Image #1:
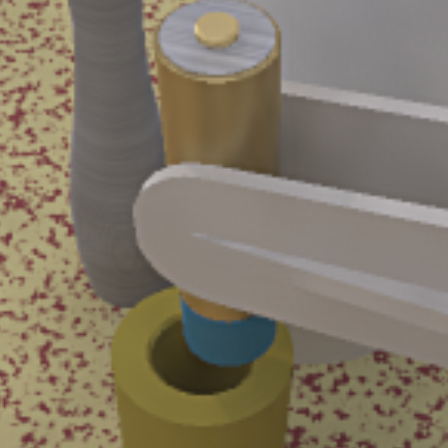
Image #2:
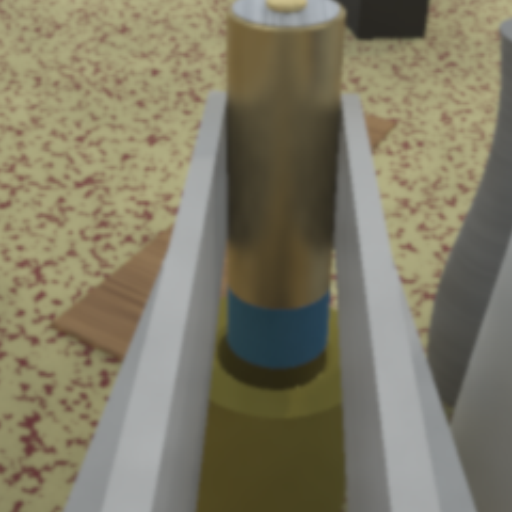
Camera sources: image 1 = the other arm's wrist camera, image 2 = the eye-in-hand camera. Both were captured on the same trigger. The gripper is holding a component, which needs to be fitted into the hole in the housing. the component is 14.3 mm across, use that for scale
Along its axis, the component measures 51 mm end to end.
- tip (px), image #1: (230, 330)
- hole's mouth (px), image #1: (202, 351)
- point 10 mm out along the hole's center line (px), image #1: (202, 307)
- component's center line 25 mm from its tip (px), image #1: (224, 207)
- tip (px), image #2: (277, 338)
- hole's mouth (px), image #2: (272, 349)
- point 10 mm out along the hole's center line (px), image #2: (277, 298)
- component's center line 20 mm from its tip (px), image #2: (280, 221)
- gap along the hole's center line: 6.2 mm
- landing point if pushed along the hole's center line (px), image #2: (274, 369)
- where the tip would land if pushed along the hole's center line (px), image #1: (229, 356)
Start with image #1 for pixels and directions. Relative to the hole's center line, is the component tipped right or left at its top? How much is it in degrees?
2° left
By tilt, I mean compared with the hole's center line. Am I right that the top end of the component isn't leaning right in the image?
Yes
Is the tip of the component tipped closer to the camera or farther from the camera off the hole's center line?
farther
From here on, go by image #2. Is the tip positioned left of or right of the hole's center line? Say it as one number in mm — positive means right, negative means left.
0.5
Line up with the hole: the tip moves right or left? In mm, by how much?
0.5 mm left
